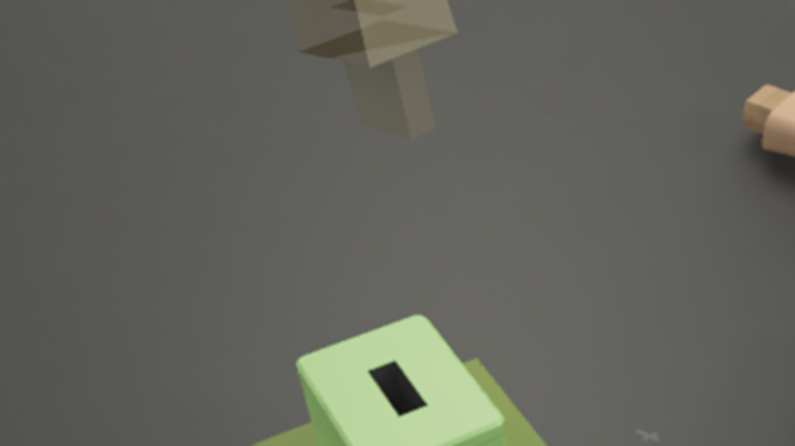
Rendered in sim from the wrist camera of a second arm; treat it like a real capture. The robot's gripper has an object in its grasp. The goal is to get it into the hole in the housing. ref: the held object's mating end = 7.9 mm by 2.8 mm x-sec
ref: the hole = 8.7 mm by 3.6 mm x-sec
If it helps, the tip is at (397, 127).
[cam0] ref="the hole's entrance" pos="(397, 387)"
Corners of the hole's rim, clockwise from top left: (366, 370), (395, 359), (428, 405), (398, 417)
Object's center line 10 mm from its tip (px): (370, 14)
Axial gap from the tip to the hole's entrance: 30.5 mm
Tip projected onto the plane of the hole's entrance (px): (431, 373)
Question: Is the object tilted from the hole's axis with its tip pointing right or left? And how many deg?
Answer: 5 deg right
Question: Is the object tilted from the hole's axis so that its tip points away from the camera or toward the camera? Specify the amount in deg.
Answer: 12 deg toward
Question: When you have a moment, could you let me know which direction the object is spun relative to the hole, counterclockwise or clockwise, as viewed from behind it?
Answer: Counterclockwise
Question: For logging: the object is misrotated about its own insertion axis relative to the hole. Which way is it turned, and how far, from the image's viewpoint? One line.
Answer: counterclockwise 15 degrees
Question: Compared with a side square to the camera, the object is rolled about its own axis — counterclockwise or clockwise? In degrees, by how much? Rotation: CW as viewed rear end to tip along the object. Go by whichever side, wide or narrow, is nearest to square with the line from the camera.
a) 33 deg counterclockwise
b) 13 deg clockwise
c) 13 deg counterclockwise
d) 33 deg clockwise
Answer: a
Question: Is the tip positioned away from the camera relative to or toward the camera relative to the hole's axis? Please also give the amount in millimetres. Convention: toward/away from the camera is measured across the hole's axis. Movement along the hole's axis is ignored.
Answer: 1.6 mm away
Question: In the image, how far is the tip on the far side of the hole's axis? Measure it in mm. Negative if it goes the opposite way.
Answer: 1.6
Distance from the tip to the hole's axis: 4.3 mm
